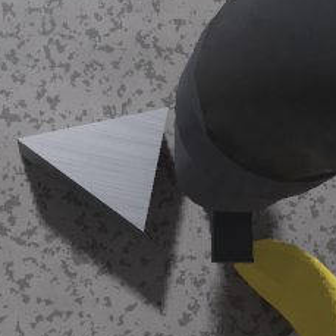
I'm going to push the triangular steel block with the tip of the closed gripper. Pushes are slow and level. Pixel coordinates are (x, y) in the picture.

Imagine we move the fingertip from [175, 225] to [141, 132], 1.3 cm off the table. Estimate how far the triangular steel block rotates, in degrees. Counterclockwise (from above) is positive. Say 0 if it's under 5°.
19
